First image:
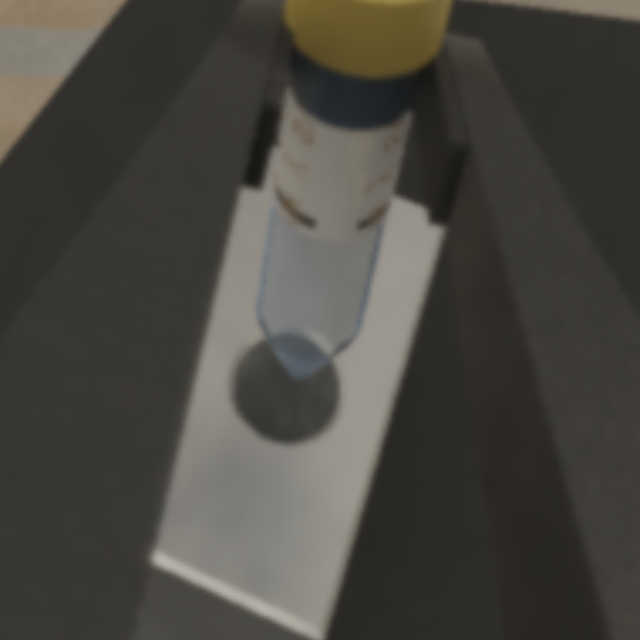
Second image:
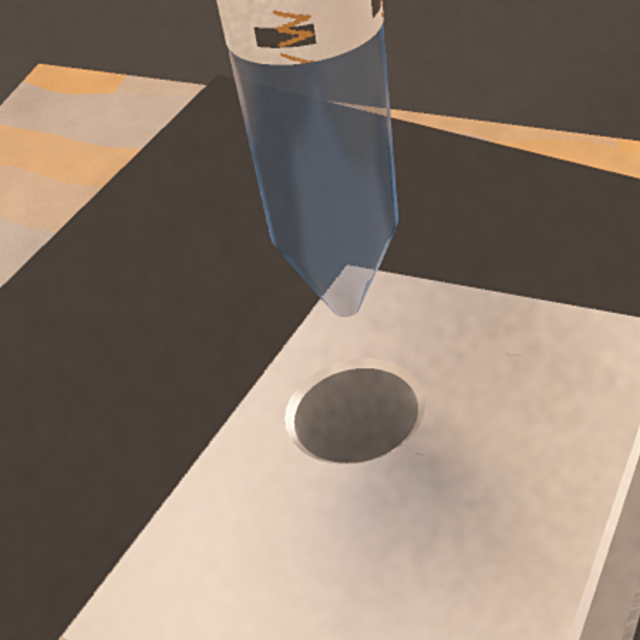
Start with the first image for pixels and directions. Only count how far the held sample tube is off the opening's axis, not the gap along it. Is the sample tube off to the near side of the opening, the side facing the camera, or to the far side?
near
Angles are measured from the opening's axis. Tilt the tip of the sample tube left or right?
Left
